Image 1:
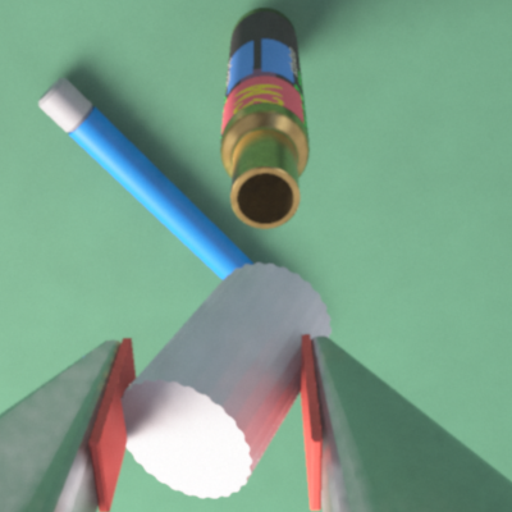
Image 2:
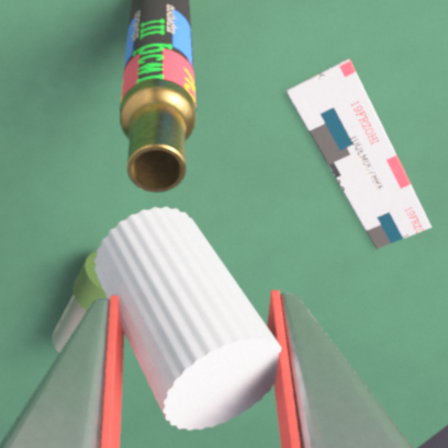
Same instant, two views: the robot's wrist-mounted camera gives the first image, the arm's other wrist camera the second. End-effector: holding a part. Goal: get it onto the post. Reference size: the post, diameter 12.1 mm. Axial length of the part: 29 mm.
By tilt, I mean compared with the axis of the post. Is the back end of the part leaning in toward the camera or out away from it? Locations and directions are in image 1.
toward
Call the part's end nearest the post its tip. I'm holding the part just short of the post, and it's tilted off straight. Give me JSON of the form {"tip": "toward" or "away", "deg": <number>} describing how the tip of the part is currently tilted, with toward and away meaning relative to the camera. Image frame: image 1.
{"tip": "away", "deg": 1.9}
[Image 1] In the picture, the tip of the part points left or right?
right
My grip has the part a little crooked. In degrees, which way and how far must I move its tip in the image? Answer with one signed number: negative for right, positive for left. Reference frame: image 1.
23.1°
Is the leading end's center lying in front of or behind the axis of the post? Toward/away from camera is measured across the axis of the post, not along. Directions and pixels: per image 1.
behind
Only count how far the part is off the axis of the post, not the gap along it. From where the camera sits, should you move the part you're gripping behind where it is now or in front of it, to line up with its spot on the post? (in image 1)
In front
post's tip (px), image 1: (265, 199)
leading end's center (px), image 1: (272, 317)
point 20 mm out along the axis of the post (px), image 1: (265, 259)
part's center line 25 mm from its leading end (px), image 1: (195, 422)
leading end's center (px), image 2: (147, 251)
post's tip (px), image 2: (156, 169)
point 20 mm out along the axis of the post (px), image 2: (154, 235)
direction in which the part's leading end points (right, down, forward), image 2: [-0.39, -0.60, 0.70]
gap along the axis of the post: 29 mm
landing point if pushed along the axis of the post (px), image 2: (150, 152)
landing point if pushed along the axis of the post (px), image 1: (270, 221)
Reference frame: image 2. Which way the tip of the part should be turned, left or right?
It should be turned to the right.
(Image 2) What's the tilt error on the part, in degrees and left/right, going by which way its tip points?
23.2° left
